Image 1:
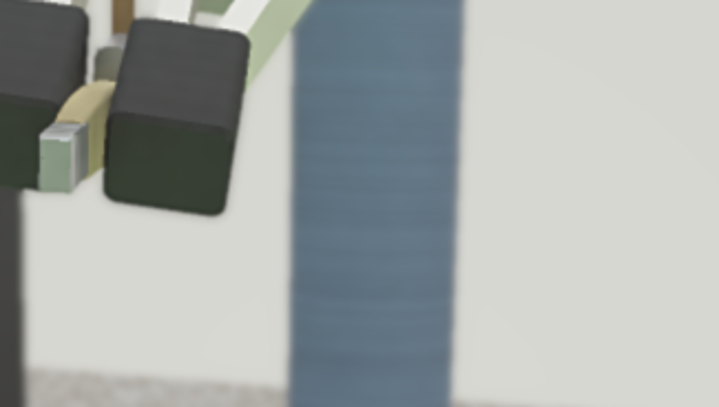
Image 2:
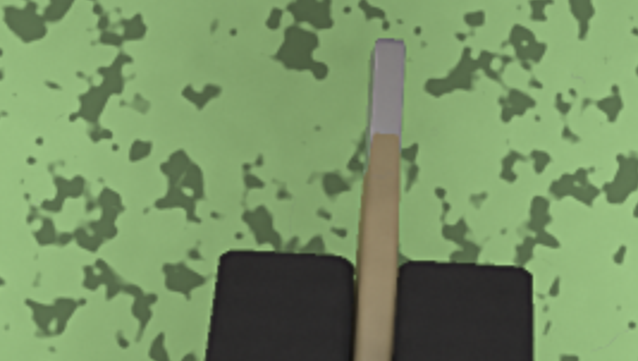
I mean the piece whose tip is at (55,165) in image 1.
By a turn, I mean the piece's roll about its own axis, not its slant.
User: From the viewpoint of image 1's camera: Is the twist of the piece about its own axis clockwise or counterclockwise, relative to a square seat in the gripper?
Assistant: counterclockwise

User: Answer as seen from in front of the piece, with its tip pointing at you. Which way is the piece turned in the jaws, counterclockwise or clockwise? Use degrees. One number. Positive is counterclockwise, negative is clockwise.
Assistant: 6

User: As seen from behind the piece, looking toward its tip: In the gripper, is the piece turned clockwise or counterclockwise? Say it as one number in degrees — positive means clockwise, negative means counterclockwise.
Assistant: 6
